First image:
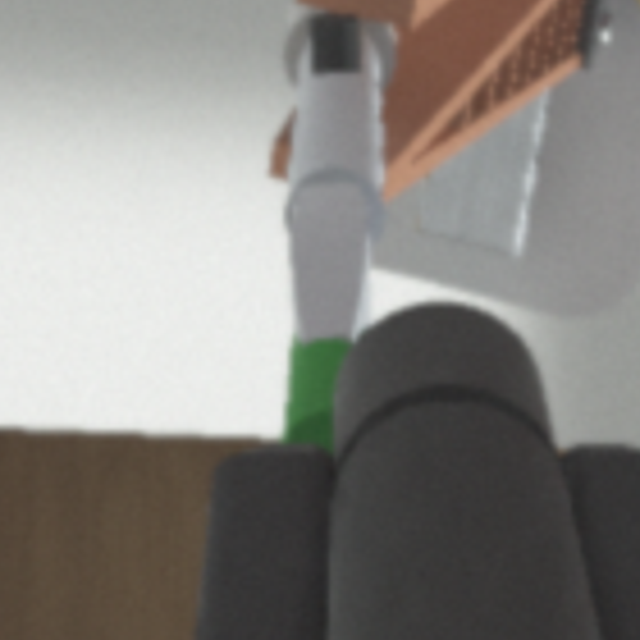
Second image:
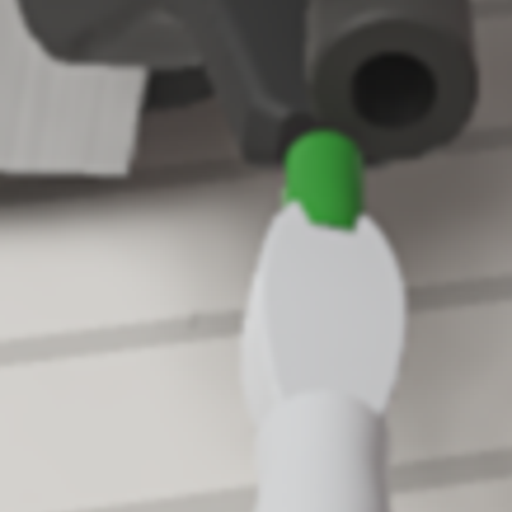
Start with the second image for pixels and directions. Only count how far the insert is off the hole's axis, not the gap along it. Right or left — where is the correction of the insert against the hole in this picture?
Right
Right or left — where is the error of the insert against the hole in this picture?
Left
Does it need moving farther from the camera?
No.
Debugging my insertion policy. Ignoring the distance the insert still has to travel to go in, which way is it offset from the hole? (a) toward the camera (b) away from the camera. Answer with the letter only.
b
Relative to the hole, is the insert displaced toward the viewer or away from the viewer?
Away from the viewer
